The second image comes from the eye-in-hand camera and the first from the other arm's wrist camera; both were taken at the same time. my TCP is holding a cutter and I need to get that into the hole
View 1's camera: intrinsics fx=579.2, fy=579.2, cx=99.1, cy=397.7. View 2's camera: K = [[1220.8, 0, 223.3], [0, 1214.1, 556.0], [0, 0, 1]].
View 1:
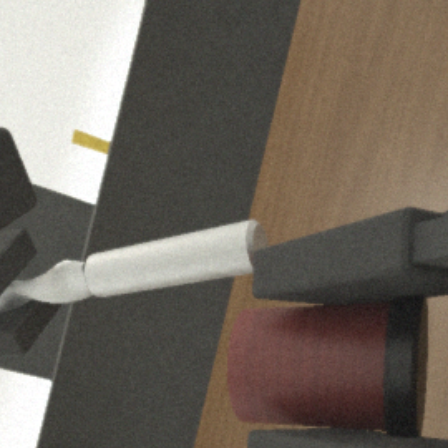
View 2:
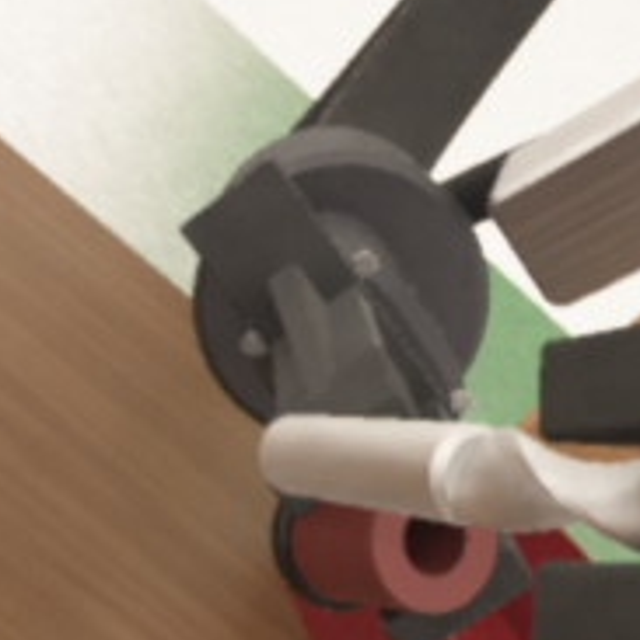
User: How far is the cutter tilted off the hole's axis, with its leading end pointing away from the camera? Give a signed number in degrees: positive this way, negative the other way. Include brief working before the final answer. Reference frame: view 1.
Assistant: Leading end at (261, 245)
50 mm back along its center line: (53, 284)
If it were straight, that would be at (43, 267)
The difference has a component of 7.7 px away from the camera
At about 2.64 px/mm, that's 7.7 / 2.64 = 2.9 mm
Its rear end leans asin(2.9 / 50) = 3° that way, so its leading end points towards the camera
Answer: -3

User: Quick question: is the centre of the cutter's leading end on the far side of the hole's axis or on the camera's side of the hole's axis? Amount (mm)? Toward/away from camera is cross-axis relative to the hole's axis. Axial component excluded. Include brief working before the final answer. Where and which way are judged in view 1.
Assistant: View 1: leading end at (261, 245), hole at (247, 365)
View 2: leading end at (291, 454), hole at (436, 539)
Let g be the gap along the axis, d the offset away from view 1's camera, and s the offset downward in view 1
s ≈ -20.8 mm
In view 1 it looks -1.9 mm out along the axis: 0.95 g - 0.31 d - 0.03 s = -1.9
In view 2 it looks -9.6 mm across the axis (down is positive): 0.59 d + 0.81 s = -9.6
Solving: g = 1.4 mm, d = 12.3 mm
Answer: 12.3 mm to the far side

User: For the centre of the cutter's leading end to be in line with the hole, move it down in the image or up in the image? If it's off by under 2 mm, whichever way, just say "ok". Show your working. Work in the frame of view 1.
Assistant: Leading end at (261, 245), hole at (247, 365)
Gap along the axis ≈ 1.1 mm
Pushed straight in, it lands at (267, 244)
Its miss has a component of 120.2 px up in the image
Scale that way ≈ 5.78 px/mm
Offset = 120.2 / 5.78 = 20.8 mm
Answer: down
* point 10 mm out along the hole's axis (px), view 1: (192, 365)
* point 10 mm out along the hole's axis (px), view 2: (483, 541)
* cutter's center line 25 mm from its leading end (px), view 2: (403, 467)
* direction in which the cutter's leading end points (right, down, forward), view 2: [-0.40, -0.13, 0.91]
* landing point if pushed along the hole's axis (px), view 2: (286, 454)

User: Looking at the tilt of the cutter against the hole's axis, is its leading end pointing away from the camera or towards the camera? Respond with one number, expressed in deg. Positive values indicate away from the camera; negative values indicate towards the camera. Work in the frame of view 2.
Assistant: 0

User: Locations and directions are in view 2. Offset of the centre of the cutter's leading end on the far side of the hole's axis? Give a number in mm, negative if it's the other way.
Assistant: -21.4

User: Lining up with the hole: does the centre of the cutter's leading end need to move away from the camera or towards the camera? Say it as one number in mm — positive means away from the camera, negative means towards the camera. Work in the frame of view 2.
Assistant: 21.4
